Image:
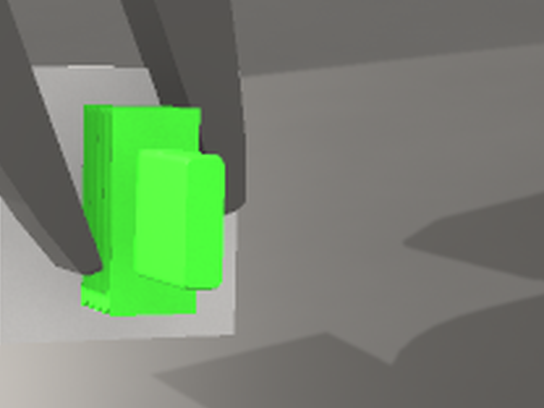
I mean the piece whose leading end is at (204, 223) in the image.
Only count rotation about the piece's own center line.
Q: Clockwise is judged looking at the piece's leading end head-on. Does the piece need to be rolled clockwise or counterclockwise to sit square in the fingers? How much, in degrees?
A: counterclockwise, 22°
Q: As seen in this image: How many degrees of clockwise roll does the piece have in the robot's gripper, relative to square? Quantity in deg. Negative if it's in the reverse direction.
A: 22
